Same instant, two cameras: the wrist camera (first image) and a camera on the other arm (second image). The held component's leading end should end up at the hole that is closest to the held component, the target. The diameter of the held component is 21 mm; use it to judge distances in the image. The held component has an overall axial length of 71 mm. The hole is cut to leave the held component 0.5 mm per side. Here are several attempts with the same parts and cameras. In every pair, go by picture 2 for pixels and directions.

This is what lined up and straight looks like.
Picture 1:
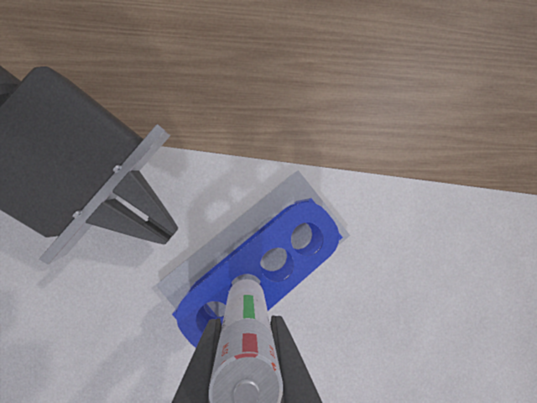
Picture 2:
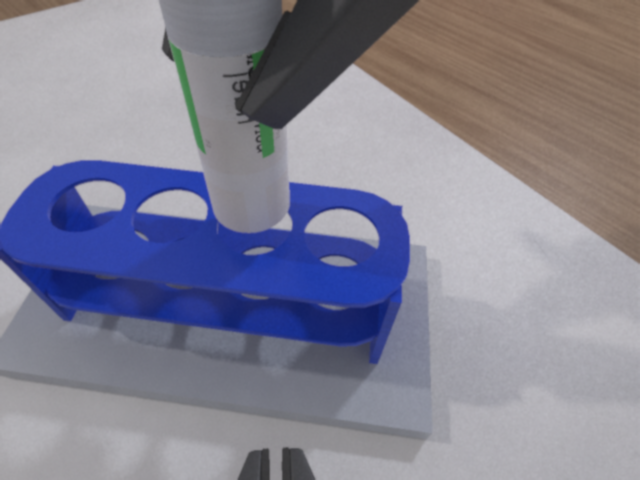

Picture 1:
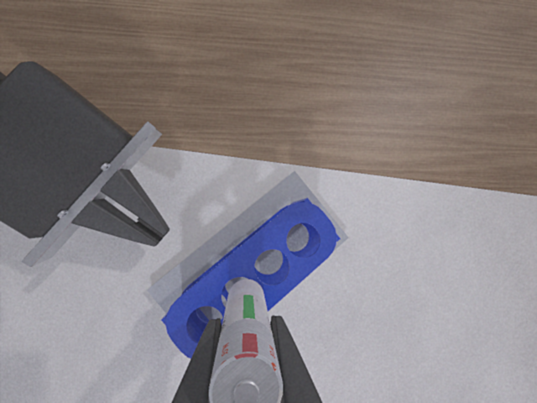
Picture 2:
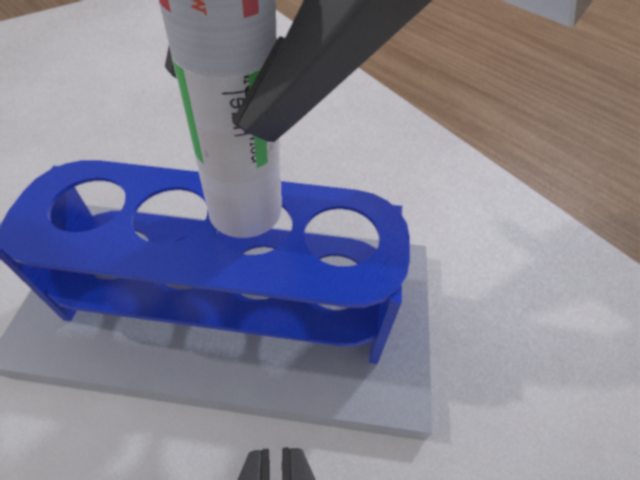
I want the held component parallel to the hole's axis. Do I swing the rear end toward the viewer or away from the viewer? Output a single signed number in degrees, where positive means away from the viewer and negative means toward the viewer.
-1
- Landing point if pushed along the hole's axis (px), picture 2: (246, 216)
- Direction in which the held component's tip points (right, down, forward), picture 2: [-0.05, 0.62, 0.78]

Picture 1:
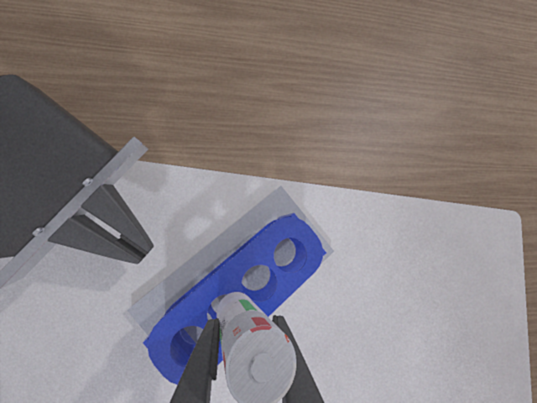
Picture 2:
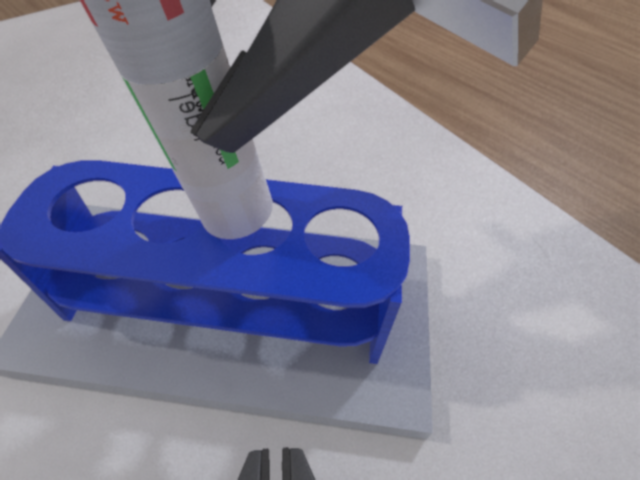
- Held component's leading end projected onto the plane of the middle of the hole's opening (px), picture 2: (238, 217)
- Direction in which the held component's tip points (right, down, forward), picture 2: [0.12, 0.59, 0.80]
